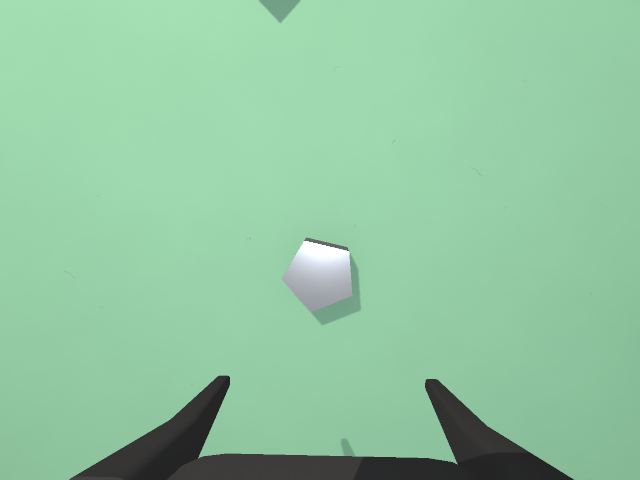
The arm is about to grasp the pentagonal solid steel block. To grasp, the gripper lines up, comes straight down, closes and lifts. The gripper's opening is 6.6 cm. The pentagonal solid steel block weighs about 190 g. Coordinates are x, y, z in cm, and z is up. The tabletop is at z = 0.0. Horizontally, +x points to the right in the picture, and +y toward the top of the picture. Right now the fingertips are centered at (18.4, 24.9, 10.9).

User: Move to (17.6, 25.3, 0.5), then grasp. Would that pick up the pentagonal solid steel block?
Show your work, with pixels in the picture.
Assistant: Open fingertips: (267, 284) and (365, 285)
Their height above the table: 0.5 cm
Way in: clear.
The fingers overlap it by 1.2 cm from their tips.
Width at the pads: 4.0 cm
Once gripped, the pads press on it about 20° from head-on.
Weight: about 190 g
Center of mass: (319, 272), 0.9 cm horizontally from the middle of where it's gripped
The pads can hold that.
Answer: Yes

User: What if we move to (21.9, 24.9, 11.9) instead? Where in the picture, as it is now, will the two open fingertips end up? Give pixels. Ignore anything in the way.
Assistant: (332, 400) and (551, 404)

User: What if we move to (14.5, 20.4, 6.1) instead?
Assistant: (189, 404) and (315, 406)

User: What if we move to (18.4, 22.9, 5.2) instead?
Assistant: (265, 352) and (389, 354)

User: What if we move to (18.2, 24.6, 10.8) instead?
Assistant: (225, 385) and (418, 388)

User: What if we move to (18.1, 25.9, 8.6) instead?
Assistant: (240, 323) and (401, 325)

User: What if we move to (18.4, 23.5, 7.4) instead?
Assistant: (255, 363) and (399, 365)

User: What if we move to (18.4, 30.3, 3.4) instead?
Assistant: (268, 211) and (386, 211)
